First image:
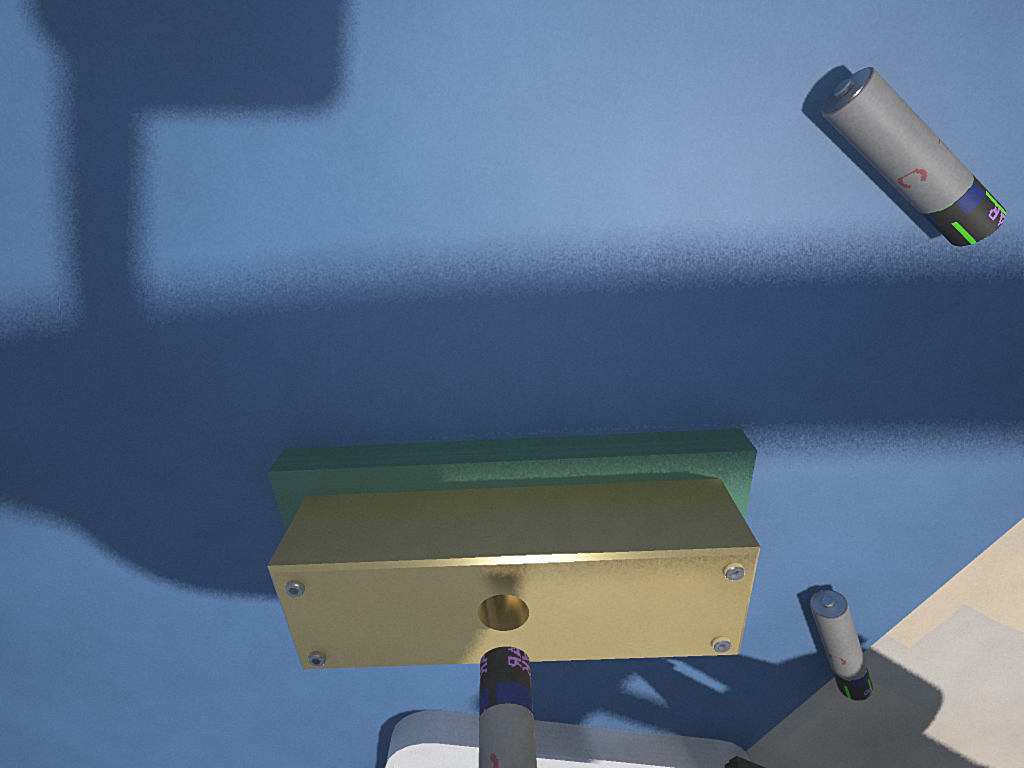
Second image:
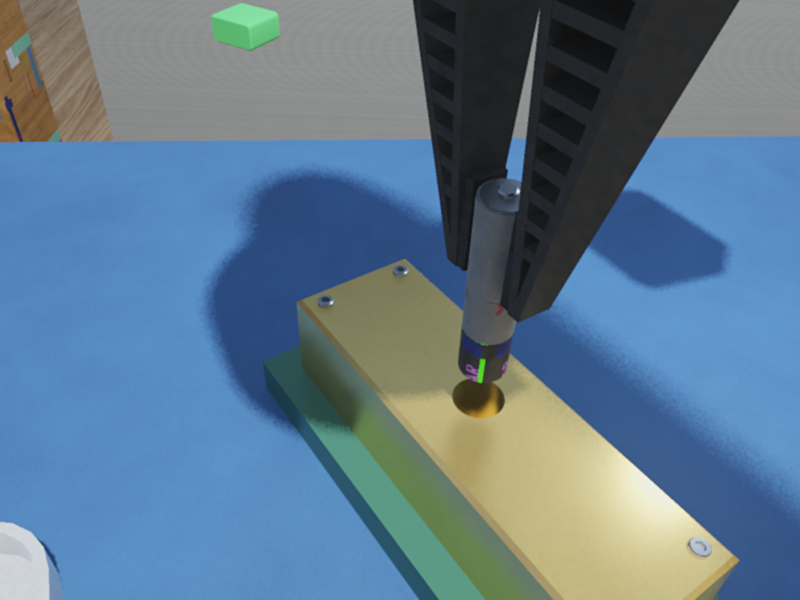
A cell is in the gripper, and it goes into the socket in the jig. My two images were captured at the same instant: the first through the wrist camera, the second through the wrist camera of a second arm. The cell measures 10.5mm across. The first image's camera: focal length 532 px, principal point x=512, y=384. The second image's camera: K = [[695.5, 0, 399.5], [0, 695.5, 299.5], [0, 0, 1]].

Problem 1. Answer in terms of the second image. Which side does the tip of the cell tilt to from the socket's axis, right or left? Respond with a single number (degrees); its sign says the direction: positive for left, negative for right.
0

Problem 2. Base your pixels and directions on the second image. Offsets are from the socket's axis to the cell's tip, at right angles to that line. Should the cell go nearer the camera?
No

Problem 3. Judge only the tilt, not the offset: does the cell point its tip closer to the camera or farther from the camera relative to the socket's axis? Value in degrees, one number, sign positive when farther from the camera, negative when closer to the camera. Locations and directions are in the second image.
4

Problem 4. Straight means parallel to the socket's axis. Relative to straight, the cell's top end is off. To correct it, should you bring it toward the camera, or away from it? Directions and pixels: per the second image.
away

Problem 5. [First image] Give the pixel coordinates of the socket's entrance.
x=503, y=613

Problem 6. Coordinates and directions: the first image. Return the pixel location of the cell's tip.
x=504, y=660

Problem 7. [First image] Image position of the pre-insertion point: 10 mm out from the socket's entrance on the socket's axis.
x=502, y=651

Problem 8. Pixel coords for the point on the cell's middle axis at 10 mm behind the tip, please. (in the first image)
x=506, y=708

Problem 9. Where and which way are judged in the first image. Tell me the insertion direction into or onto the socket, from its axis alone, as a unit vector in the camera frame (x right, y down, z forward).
[0.00, -0.44, 0.90]

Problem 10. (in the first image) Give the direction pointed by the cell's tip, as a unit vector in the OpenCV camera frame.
[-0.04, -0.48, 0.88]

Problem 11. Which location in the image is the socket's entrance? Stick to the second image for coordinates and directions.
x=478, y=397

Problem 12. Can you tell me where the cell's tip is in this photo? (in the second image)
x=482, y=364

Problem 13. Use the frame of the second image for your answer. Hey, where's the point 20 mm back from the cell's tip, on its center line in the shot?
x=492, y=297

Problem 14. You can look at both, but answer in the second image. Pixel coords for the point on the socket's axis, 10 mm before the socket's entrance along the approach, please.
x=483, y=366

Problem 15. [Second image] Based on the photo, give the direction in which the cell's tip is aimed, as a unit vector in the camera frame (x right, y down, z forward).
[-0.01, 0.71, 0.70]

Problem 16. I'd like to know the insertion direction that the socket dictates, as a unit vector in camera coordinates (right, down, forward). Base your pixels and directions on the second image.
[-0.03, 0.75, 0.66]

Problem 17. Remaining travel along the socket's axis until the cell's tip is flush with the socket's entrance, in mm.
11.5 mm

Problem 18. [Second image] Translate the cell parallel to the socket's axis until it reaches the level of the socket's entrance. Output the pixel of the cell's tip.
x=476, y=400

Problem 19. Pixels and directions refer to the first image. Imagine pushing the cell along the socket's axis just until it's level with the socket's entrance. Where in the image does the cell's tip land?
x=505, y=615
